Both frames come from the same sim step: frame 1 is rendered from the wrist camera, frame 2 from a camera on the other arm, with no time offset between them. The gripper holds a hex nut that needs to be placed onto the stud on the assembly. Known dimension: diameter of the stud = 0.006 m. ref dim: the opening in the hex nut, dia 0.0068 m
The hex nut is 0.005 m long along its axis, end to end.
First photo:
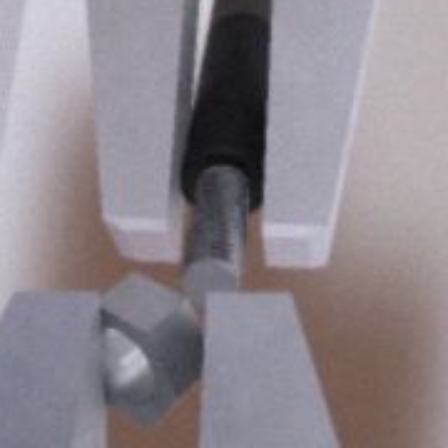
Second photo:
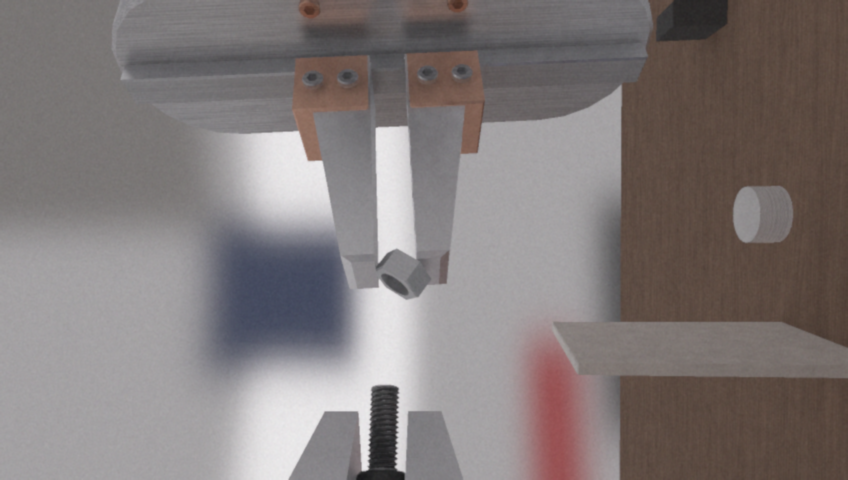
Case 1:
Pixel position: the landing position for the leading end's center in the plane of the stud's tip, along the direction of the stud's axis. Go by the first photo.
[187, 195]
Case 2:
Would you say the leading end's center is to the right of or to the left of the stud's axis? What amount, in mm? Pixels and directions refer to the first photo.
3.4 mm left
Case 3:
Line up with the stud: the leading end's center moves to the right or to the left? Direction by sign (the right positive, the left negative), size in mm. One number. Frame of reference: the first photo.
3.4
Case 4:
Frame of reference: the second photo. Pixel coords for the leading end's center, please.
[394, 284]
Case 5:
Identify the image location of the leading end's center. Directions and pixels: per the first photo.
[164, 330]
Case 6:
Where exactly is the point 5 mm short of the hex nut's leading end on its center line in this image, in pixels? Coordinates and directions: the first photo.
[123, 366]
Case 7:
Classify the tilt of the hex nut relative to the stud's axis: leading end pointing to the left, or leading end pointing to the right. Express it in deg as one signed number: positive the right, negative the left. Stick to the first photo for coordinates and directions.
33
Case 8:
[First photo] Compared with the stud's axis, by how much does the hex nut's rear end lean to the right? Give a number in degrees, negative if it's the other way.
-33
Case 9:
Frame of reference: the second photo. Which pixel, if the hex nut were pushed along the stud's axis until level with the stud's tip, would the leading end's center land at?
[392, 373]
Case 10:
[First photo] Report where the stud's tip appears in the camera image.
[210, 285]
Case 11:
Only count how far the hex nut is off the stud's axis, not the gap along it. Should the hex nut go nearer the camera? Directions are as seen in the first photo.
No
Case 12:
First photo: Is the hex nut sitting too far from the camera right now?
No
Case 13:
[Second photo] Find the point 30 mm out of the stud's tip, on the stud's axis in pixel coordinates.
[389, 256]
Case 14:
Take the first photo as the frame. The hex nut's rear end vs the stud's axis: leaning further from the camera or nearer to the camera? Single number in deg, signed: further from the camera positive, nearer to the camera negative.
6
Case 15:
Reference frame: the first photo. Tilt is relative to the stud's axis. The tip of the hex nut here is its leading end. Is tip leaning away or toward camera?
toward
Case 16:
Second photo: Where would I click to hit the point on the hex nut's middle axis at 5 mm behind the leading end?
[408, 266]
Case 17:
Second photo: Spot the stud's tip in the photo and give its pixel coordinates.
[385, 387]
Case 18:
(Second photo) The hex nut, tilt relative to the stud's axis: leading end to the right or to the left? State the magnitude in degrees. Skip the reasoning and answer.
33° left
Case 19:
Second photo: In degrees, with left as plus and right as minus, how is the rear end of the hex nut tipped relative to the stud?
-33°
